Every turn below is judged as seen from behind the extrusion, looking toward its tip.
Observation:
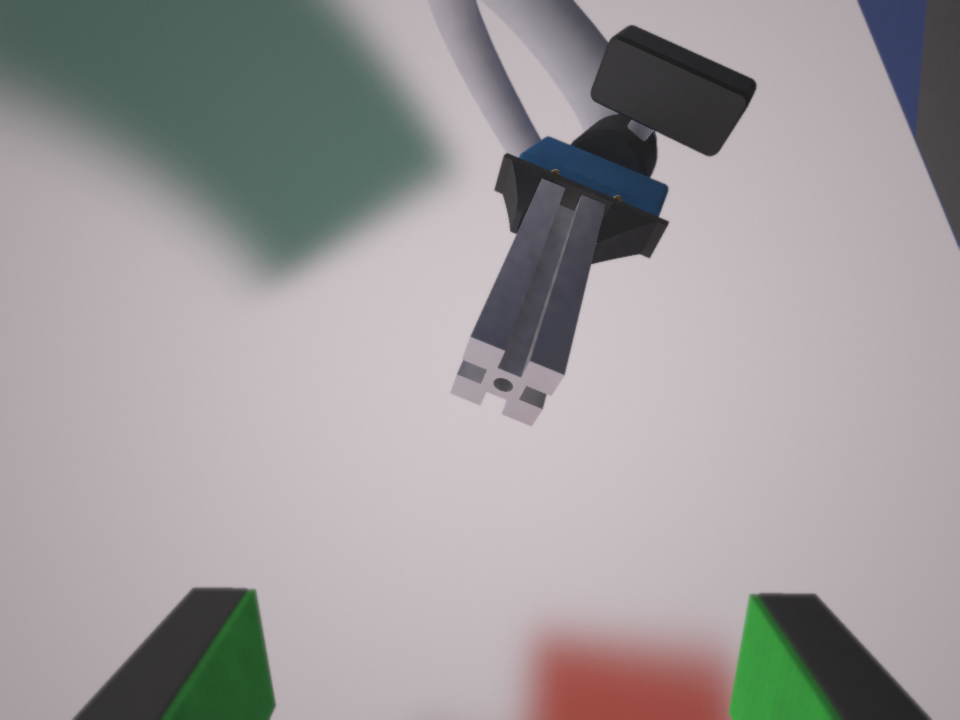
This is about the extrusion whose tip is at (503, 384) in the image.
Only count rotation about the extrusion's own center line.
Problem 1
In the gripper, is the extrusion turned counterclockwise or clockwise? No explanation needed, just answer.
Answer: Counterclockwise
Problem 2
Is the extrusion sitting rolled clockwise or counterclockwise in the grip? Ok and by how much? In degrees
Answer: 4° counterclockwise
